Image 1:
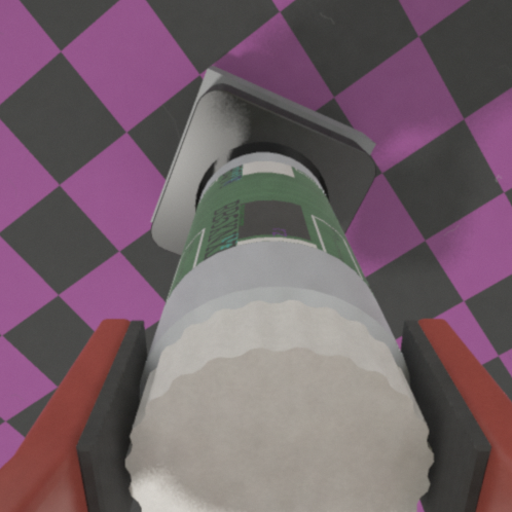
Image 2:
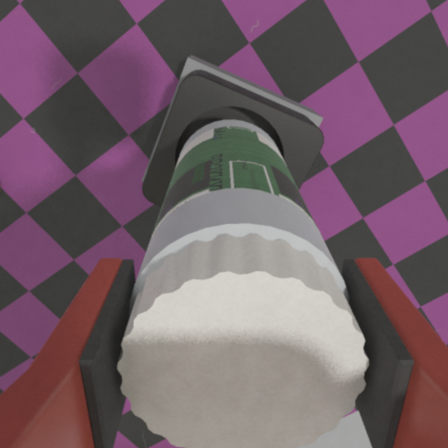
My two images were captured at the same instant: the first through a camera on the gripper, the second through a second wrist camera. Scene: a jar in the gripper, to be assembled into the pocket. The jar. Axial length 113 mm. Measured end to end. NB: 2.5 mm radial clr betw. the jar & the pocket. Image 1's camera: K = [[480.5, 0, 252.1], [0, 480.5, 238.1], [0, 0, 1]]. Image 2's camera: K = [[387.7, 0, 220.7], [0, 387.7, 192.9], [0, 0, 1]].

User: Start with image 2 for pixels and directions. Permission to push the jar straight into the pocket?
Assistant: Yes. It's lined up and straight, so guide it straight in.

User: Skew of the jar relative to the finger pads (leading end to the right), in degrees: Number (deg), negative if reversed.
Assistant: 0
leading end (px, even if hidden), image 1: x=262, y=214
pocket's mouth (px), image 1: x=262, y=209
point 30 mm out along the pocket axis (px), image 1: x=264, y=238
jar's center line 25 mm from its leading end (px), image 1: x=264, y=241
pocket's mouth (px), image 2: x=229, y=161
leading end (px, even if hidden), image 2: x=229, y=170
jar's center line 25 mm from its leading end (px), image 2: x=231, y=191
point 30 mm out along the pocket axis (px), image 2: x=231, y=184
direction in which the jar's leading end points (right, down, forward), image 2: [0.00, -0.38, 0.93]
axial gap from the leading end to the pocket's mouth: 9.5 mm
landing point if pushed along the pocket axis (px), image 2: x=229, y=163
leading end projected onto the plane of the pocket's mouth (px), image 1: x=262, y=206
